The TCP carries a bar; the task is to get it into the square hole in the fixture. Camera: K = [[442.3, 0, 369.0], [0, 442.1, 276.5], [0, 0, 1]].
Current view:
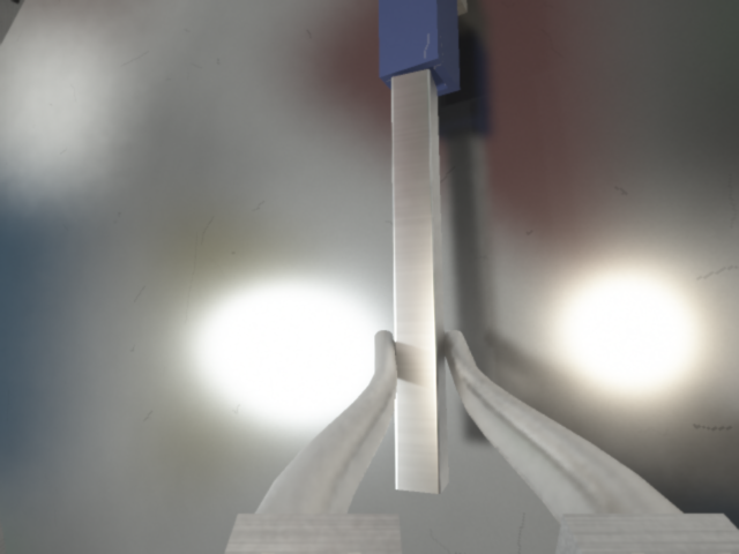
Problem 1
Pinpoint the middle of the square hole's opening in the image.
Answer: (420, 83)
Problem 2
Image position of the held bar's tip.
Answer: (414, 84)
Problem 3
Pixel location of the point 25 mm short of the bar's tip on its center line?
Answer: (416, 175)
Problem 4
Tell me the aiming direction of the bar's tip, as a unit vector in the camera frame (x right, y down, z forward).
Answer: [0.00, -0.98, 0.18]
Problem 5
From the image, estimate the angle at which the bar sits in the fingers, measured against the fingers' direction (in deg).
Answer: 61
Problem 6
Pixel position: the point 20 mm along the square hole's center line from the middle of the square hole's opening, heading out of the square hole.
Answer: (421, 155)
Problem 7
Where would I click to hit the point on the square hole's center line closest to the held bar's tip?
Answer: (420, 90)
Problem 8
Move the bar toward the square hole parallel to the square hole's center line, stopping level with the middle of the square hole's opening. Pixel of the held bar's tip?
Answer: (414, 77)
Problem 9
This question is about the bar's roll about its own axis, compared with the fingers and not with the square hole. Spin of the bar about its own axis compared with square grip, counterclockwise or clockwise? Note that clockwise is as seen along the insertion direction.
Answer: counterclockwise
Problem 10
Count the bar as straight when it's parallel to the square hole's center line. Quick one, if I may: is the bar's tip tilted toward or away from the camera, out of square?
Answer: Away
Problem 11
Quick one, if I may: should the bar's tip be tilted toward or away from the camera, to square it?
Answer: Toward
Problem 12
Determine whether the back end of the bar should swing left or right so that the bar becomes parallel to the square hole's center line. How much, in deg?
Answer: 0 degrees
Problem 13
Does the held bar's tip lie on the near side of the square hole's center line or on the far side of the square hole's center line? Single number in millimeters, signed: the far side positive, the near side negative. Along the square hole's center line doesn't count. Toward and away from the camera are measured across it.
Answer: -3.0
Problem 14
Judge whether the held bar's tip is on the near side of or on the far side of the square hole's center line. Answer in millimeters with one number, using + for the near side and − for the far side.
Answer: 3.0
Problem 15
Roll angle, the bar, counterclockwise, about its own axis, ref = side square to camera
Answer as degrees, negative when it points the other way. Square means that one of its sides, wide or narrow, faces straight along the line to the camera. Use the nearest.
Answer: 14
